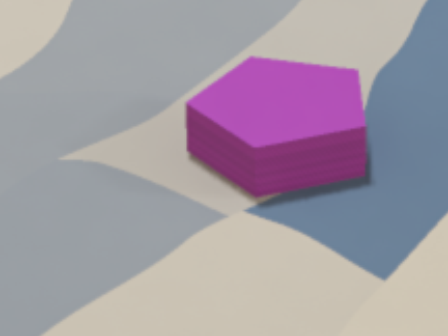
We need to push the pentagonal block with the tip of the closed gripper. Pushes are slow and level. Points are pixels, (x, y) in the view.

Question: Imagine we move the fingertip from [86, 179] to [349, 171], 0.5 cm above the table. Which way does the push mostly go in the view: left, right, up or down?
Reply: right

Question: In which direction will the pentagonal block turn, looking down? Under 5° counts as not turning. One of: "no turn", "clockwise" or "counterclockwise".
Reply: counterclockwise
